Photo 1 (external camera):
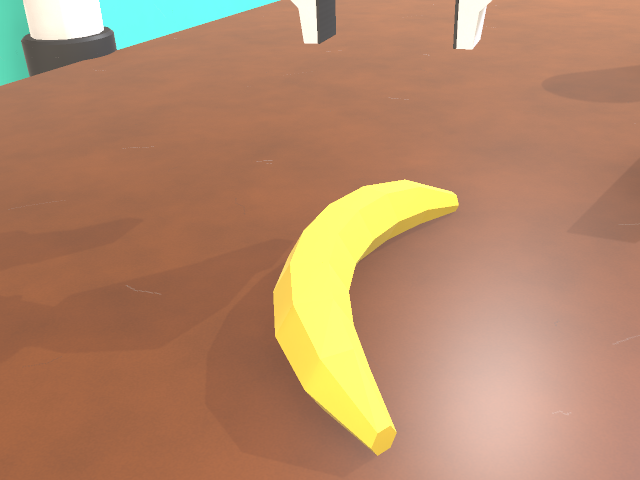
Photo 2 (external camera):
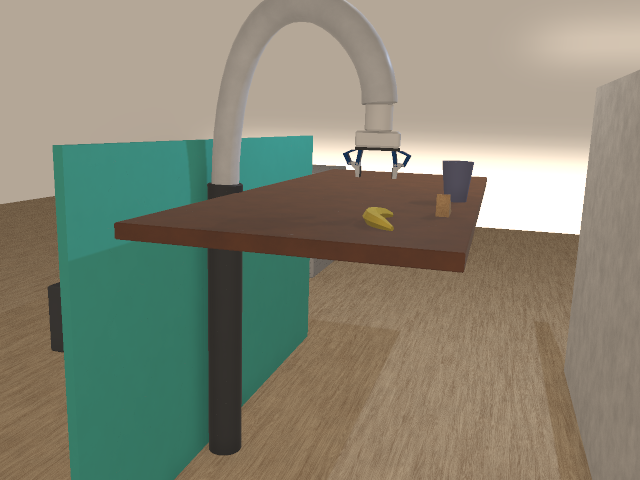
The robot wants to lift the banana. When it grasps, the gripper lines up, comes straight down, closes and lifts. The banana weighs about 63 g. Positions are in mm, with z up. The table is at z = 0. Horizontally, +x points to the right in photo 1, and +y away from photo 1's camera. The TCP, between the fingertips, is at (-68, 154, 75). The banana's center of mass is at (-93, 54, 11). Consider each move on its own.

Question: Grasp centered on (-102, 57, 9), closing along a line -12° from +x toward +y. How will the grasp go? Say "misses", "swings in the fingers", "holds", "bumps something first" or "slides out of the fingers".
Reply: holds

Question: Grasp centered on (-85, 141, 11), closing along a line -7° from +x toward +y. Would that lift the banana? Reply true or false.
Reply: false

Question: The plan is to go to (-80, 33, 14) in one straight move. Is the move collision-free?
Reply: No

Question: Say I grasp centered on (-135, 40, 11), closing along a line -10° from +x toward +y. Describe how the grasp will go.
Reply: A finger hits the banana on the way in.

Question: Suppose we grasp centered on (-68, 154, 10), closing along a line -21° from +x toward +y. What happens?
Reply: The fingers miss it, and close on air.

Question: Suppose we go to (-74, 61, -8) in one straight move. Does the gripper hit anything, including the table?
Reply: Yes
